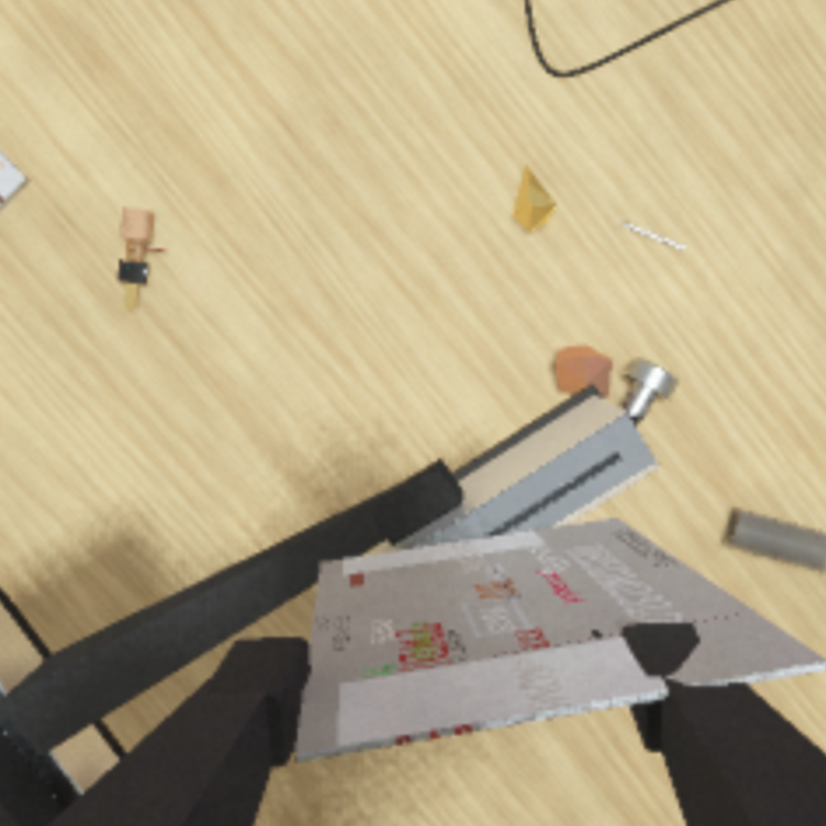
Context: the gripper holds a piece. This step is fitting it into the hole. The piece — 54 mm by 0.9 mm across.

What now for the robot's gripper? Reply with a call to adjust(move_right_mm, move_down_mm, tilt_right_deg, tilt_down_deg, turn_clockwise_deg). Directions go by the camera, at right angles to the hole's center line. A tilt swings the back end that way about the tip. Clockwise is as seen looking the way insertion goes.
adjust(4.7, 0.0, -3, 2, -25)
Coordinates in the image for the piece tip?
[471, 541]
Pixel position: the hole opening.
[495, 534]
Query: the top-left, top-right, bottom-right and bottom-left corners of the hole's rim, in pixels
[372, 608], [613, 454], [617, 461], [377, 614]
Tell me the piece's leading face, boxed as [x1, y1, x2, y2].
[328, 518, 609, 566]
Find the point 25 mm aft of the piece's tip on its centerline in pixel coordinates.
[489, 572]
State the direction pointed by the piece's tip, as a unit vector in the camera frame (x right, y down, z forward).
[-0.13, -0.11, 0.98]
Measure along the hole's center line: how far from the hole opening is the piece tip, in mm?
Hard to tell when looking along the axis: roughly 0 to 11 mm. A look from the side would settle it.
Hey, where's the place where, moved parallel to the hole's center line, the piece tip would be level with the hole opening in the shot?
[470, 535]
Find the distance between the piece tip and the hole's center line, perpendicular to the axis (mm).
4.7
